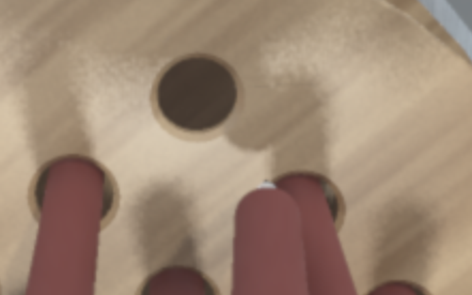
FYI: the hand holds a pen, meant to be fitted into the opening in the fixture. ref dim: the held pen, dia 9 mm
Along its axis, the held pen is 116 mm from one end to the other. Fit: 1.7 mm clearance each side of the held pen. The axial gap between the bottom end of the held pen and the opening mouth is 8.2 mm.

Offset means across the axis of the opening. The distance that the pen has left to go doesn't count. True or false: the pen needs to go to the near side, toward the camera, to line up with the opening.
True
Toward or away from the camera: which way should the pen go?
Toward the camera
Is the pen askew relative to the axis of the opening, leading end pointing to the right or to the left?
right
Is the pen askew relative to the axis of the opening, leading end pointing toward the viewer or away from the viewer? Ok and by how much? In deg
4° away
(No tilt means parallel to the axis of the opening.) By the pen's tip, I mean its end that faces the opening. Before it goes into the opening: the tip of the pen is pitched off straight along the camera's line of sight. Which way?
Away from the lens
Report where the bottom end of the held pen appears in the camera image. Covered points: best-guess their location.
(266, 182)
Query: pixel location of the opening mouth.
(197, 98)
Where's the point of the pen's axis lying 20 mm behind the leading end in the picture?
(267, 235)
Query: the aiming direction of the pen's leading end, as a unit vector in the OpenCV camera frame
[0.06, -0.24, 0.97]
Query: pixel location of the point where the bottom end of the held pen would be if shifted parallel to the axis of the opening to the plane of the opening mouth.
(261, 161)
